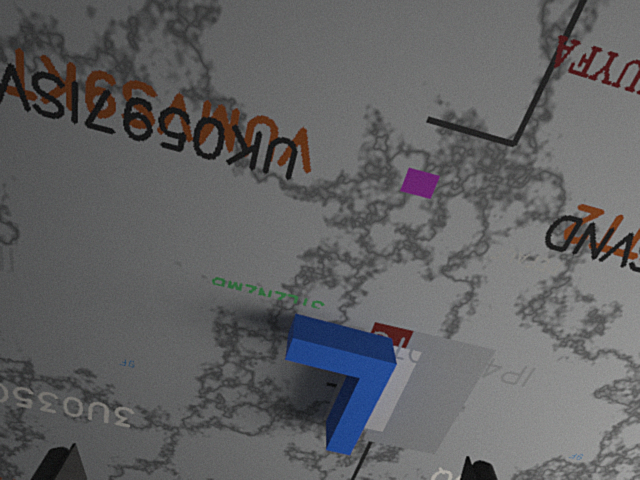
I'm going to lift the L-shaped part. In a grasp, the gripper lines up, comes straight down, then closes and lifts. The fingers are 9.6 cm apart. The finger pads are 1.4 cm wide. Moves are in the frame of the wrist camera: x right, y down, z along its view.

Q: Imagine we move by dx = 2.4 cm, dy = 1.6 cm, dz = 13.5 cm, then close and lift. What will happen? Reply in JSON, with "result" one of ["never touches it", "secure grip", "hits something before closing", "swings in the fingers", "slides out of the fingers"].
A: {"result": "secure grip"}

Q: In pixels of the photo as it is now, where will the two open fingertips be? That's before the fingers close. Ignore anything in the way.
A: (254, 368) and (427, 374)

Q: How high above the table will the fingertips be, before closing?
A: 0.9 cm

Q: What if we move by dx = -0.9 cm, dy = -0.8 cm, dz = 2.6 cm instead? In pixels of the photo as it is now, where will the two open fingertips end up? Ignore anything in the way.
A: (97, 394) and (405, 404)
